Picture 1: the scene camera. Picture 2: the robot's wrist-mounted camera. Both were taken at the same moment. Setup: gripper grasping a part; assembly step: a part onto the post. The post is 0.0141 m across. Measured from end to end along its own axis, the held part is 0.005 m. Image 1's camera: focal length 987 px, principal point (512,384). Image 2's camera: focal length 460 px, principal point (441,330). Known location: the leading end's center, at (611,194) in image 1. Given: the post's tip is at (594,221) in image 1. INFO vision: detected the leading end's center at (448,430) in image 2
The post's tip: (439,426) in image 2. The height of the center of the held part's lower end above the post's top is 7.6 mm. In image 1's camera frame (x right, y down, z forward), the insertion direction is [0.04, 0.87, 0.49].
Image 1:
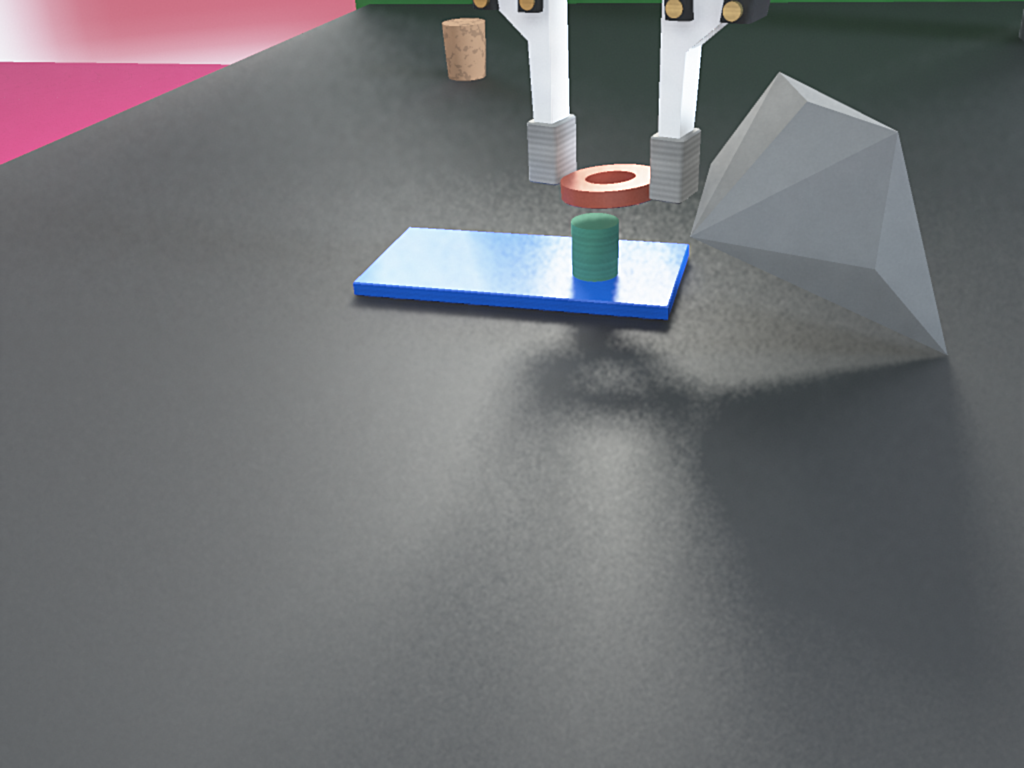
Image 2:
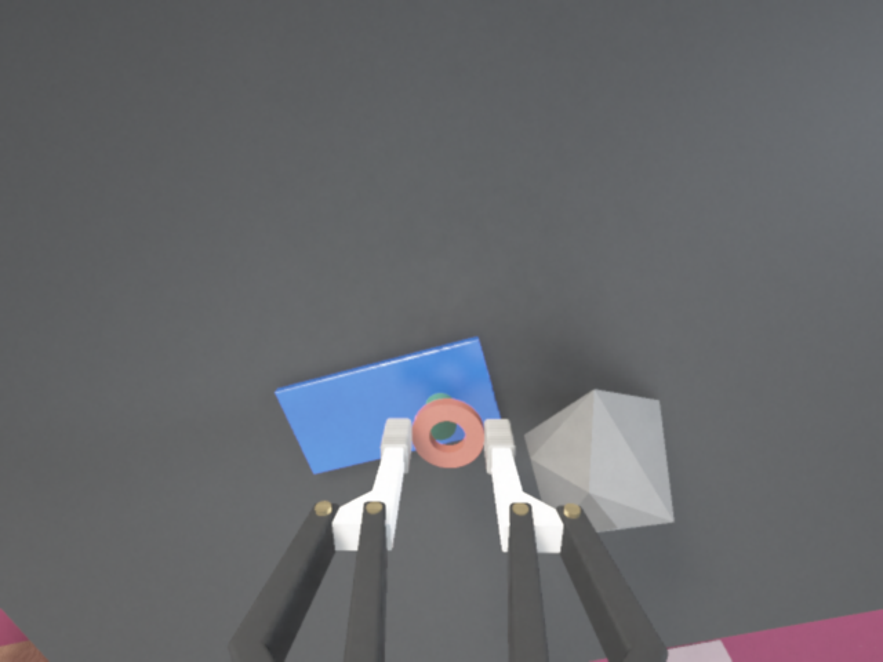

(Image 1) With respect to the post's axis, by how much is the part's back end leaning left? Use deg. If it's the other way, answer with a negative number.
+3
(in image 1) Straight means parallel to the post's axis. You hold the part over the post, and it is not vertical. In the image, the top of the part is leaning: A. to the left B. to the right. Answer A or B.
A
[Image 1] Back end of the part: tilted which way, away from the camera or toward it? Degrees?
Away from the camera, 3°
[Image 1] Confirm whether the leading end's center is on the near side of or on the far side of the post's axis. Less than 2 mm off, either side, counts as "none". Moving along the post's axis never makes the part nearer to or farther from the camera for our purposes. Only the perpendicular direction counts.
none
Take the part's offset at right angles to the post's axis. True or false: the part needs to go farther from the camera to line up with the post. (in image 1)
False
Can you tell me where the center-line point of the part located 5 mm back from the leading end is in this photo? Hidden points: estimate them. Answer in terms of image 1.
(610,177)
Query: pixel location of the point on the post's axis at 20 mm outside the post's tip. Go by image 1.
(594,154)
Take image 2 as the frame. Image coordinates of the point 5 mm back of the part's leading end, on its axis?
(447,436)
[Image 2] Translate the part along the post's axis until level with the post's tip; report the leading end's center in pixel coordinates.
(448,419)
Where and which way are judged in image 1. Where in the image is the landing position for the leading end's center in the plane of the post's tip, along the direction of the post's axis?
(611,219)
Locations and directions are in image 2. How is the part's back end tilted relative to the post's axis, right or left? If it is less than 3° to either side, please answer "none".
left
